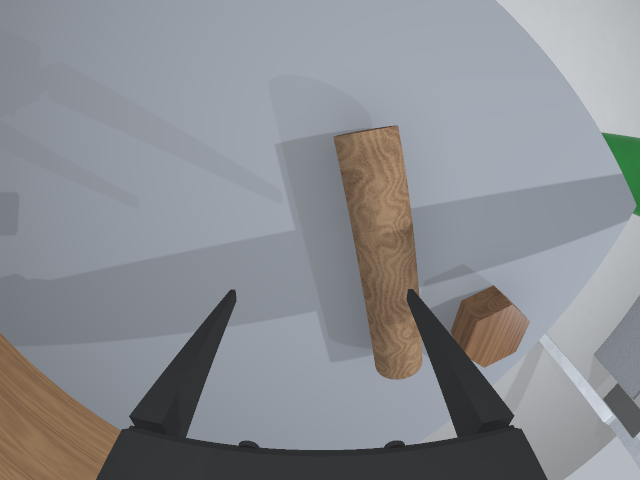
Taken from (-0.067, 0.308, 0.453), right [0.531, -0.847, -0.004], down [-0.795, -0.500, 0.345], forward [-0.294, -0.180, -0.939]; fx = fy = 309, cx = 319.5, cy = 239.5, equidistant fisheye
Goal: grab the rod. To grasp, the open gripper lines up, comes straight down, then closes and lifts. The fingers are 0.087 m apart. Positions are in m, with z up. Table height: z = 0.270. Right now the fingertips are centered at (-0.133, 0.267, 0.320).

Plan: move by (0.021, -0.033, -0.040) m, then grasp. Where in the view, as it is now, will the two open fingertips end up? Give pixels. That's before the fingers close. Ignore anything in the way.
(314, 262) and (448, 261)

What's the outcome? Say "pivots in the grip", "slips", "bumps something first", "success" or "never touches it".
success
